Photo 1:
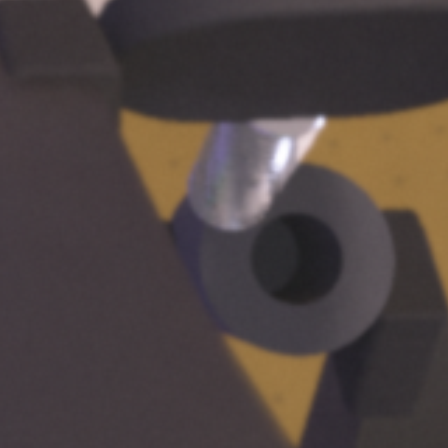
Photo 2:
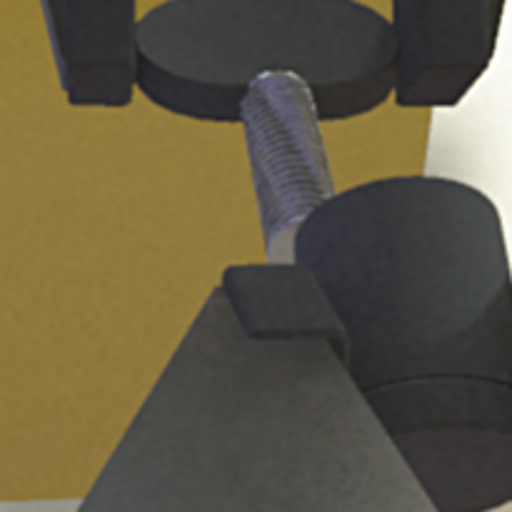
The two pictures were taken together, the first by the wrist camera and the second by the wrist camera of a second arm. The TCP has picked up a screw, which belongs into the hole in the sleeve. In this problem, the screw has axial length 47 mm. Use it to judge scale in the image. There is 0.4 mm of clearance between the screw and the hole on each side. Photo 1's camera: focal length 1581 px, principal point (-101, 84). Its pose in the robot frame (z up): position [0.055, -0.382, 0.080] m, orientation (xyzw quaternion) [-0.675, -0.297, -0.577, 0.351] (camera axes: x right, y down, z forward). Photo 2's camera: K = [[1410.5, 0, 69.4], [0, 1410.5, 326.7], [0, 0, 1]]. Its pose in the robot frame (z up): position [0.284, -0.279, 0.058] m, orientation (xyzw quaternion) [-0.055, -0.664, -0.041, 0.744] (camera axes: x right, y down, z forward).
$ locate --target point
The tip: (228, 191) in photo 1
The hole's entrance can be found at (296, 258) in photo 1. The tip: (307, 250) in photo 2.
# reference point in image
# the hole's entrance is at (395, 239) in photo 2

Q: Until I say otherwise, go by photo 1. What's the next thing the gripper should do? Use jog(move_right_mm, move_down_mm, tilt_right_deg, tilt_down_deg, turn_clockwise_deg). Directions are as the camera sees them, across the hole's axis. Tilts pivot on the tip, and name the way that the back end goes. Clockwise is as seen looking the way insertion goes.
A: jog(7.0, 6.3, 1, 16, 0)
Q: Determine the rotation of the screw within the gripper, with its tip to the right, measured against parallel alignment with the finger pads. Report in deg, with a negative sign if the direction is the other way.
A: 1
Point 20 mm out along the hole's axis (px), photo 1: (353, 265)
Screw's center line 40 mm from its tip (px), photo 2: (261, 38)
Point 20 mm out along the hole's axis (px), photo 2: (370, 73)
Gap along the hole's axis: 3.4 mm
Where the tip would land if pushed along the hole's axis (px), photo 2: (310, 280)
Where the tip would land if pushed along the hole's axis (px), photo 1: (221, 192)
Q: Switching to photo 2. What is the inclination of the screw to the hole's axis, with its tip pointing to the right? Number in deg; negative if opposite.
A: 4
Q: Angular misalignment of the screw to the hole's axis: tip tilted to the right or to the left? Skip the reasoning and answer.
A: Right
